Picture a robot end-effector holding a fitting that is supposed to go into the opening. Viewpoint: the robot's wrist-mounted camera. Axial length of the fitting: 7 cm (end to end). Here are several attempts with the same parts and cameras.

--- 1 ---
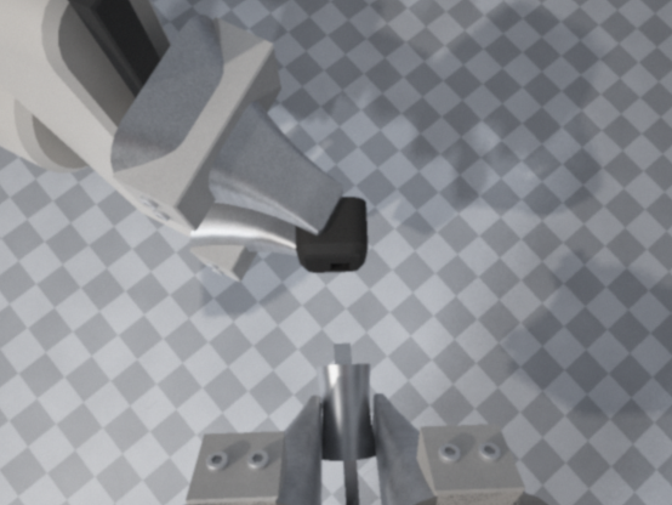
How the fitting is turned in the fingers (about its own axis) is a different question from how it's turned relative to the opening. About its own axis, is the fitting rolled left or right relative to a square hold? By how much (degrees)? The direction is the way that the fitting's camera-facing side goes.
0°
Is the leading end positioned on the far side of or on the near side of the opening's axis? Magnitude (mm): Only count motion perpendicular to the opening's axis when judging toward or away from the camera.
3.7 mm to the near side
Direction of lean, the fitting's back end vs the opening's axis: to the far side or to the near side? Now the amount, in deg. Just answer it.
0°
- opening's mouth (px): (340, 266)
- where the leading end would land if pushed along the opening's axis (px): (339, 263)

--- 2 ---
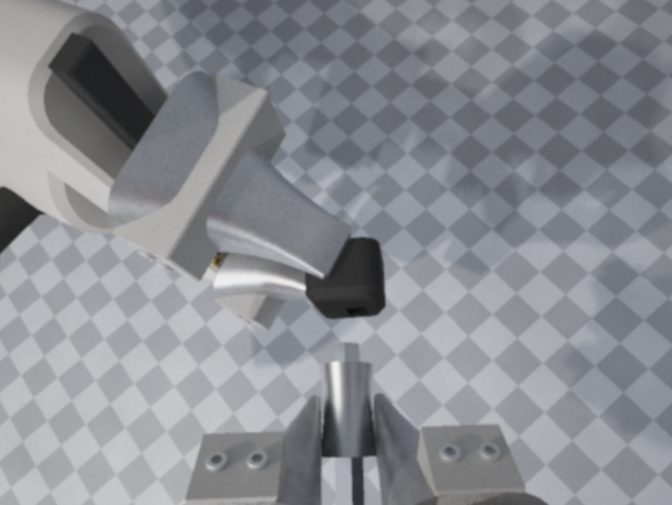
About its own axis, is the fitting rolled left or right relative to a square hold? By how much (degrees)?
25° right
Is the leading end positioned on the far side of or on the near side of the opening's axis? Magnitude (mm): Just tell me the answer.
5.7 mm to the far side
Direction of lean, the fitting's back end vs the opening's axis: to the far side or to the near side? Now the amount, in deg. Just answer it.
0°
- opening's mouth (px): (357, 311)
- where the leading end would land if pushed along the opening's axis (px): (345, 316)

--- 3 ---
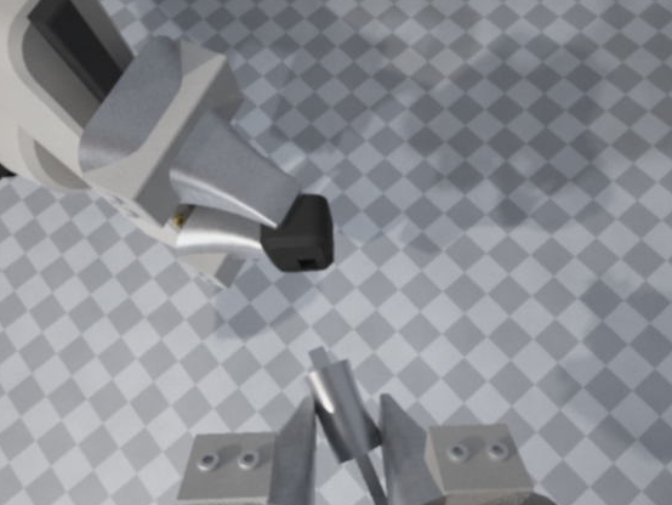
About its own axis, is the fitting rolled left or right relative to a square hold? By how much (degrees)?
1° right
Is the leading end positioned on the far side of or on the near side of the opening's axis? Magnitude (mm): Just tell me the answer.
5.9 mm to the near side
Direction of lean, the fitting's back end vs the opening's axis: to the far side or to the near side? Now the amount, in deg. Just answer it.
3° to the far side
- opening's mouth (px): (308, 264)
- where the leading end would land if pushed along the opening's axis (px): (313, 257)

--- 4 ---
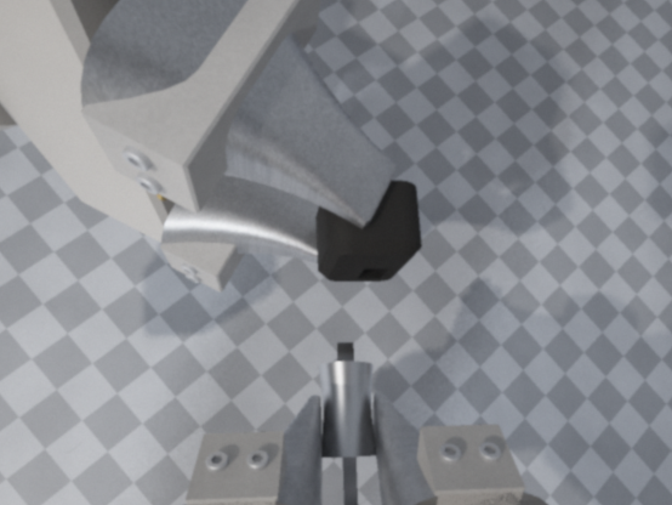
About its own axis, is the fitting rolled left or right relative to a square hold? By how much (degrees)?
0°
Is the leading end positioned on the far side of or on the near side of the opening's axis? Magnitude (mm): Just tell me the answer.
30.8 mm to the far side
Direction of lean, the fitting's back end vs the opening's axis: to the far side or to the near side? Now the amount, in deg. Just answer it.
4° to the near side
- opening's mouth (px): (372, 273)
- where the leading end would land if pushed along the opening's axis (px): (342, 303)

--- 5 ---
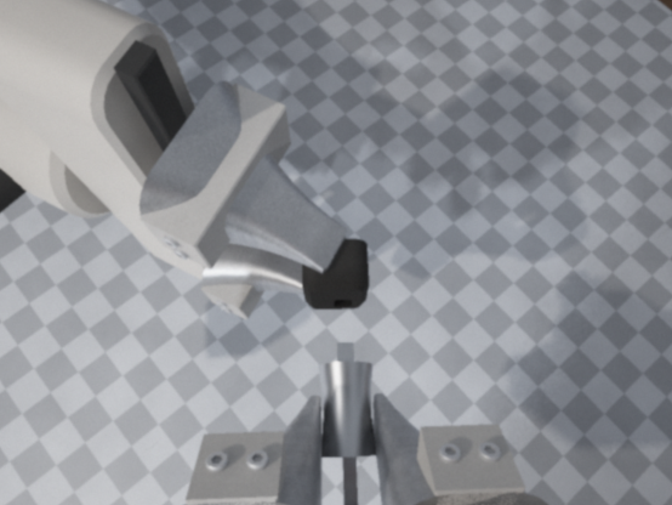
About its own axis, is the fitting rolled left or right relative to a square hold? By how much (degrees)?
0°
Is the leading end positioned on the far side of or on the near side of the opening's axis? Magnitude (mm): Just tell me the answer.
12.1 mm to the near side
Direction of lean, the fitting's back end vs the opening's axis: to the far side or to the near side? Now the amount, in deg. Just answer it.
0°
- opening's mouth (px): (342, 303)
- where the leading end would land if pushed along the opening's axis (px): (343, 292)

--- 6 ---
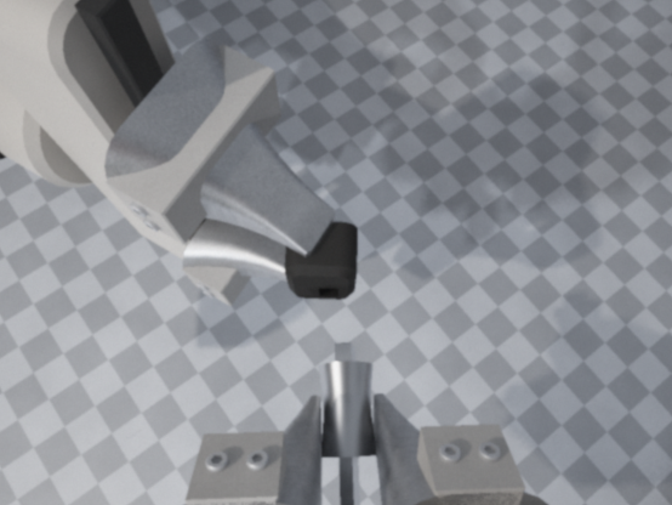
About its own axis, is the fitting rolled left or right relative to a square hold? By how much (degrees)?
12° left
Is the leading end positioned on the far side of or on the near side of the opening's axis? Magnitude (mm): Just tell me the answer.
0.3 mm to the near side
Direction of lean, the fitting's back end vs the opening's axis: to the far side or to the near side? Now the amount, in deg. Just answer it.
0°
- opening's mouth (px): (328, 292)
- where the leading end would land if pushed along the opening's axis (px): (346, 292)

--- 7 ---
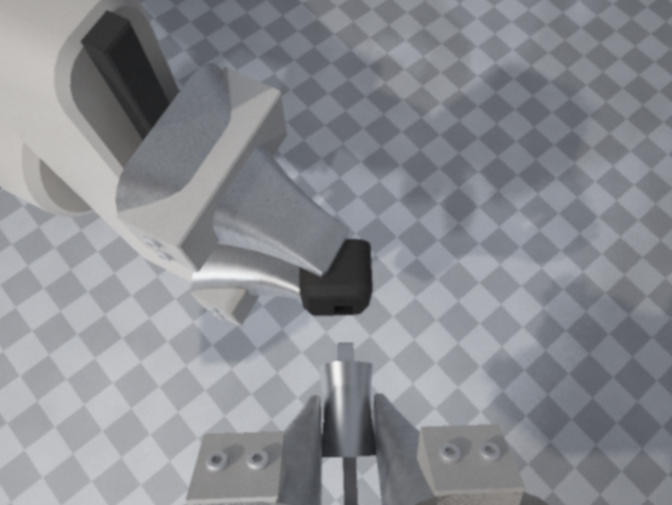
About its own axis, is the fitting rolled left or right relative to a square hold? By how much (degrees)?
0°
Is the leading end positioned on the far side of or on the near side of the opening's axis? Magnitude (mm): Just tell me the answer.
0.0 mm
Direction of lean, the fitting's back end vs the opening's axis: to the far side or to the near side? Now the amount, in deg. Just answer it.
0°
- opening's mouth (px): (343, 309)
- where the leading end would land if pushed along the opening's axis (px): (343, 309)

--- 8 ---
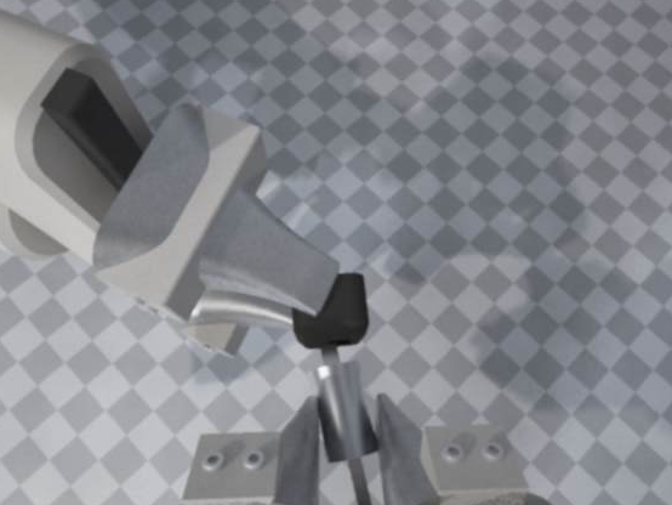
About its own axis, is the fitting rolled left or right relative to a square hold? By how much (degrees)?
0°
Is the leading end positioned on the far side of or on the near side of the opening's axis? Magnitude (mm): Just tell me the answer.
0.3 mm to the far side
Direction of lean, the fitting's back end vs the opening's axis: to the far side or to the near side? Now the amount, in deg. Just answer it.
3° to the far side
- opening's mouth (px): (340, 342)
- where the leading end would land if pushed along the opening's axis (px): (327, 344)
